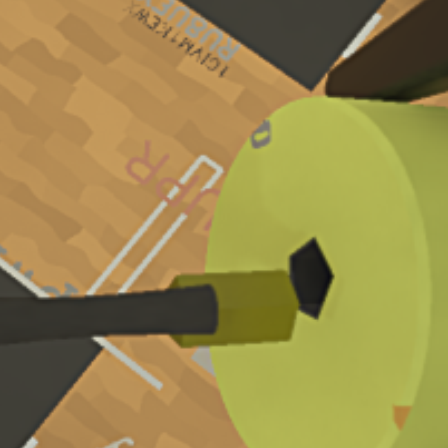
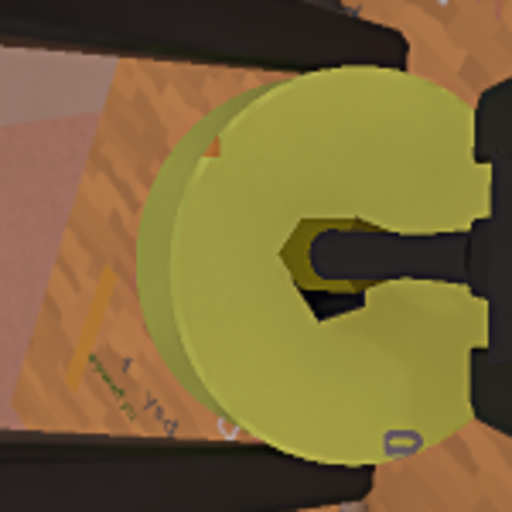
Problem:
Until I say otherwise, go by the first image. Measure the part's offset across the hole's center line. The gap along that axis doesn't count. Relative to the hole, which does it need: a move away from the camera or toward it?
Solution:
away

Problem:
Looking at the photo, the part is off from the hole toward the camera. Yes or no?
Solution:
Yes

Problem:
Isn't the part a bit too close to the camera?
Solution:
Yes

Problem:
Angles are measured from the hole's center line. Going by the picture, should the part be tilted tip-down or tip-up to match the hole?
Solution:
tip-down

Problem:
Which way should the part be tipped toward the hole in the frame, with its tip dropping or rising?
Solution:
dropping

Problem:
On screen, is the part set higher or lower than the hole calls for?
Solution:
lower

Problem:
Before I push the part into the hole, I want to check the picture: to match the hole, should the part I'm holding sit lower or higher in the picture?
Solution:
higher

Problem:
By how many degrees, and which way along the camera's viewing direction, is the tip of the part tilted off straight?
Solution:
8° toward the camera

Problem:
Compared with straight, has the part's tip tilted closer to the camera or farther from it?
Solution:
Closer to the camera.
